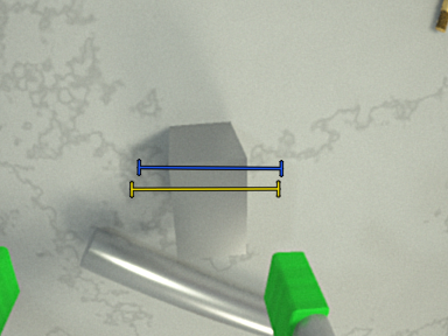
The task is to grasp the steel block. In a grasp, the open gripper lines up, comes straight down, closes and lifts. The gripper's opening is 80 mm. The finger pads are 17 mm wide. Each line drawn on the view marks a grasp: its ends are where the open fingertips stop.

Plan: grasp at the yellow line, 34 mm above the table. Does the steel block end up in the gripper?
Yes.
